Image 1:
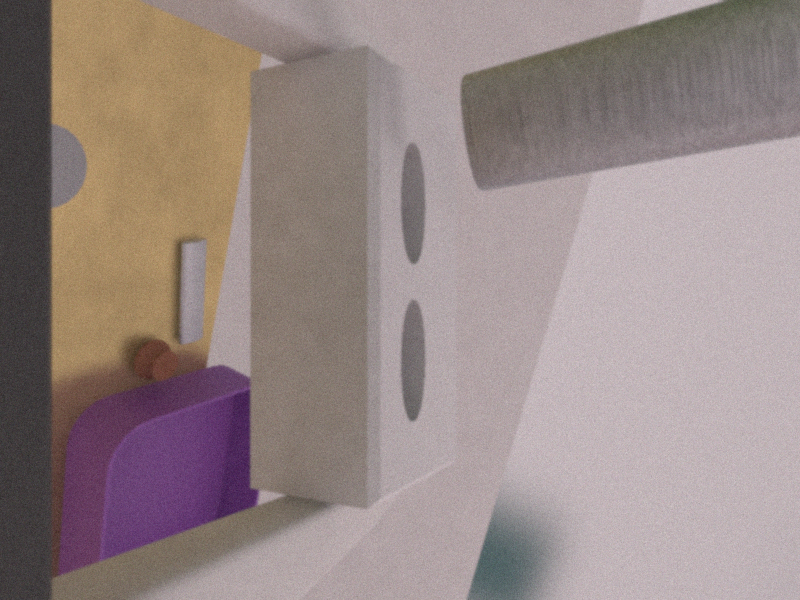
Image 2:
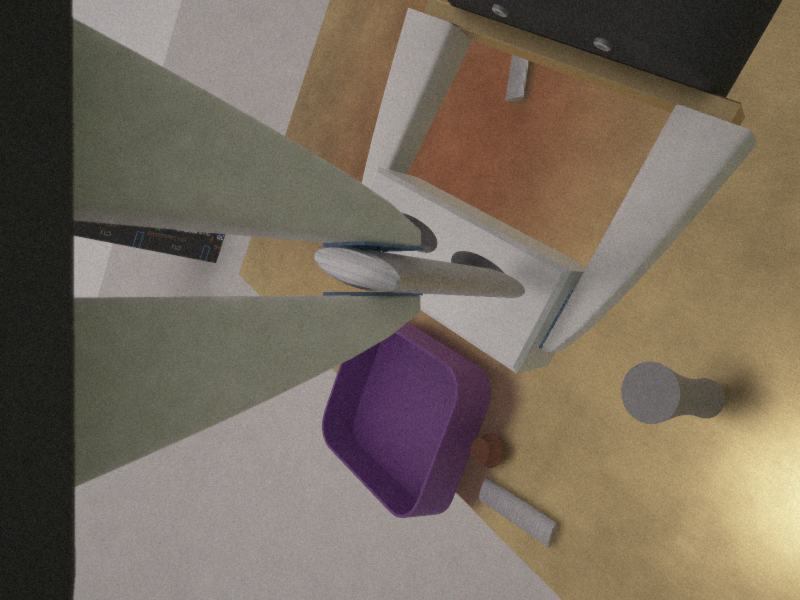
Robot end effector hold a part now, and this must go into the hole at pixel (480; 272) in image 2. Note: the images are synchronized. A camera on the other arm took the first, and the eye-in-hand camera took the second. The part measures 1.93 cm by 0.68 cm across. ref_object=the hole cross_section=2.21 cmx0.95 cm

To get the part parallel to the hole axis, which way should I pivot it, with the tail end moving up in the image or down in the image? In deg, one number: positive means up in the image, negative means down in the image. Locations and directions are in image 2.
-2
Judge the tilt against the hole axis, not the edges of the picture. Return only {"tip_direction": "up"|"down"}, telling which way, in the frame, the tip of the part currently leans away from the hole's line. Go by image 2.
{"tip_direction": "down"}
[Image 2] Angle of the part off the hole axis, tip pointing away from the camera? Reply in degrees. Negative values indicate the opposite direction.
5
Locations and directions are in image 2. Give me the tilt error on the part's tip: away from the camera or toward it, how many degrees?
Away from the camera, 5°
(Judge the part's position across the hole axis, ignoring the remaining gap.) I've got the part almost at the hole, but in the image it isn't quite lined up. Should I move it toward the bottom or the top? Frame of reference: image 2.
top
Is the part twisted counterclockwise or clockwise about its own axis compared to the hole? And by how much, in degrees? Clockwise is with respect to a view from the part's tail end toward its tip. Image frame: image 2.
12° counterclockwise
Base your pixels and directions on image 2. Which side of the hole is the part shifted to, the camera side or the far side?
The camera side, 10 mm.
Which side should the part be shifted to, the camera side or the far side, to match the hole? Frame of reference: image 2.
The far side, 10 mm.
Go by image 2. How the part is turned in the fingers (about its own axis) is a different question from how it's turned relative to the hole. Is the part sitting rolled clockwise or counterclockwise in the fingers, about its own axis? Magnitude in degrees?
16° clockwise
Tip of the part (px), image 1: (471, 134)
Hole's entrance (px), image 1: (413, 203)
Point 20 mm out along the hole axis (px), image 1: (521, 194)
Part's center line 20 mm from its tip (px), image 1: (590, 106)
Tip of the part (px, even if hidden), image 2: (493, 282)
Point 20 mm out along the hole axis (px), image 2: (446, 271)
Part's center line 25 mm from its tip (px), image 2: (456, 278)
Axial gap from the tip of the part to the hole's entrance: 12 mm
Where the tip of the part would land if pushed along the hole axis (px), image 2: (511, 282)
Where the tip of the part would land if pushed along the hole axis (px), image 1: (407, 142)
